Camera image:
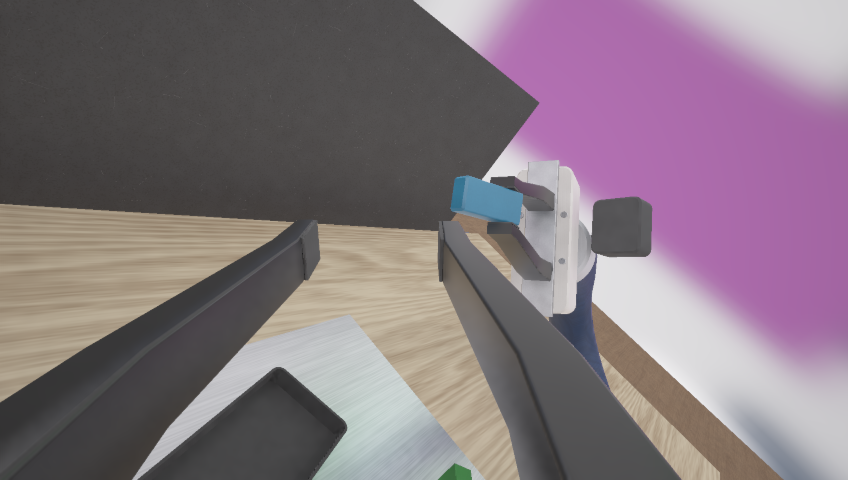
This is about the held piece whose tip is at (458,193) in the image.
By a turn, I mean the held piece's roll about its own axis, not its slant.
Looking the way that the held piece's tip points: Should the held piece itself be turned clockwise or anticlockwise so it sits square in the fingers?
clockwise
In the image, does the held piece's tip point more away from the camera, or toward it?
toward
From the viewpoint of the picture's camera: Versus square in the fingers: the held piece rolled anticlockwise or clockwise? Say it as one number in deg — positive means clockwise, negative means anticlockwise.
4
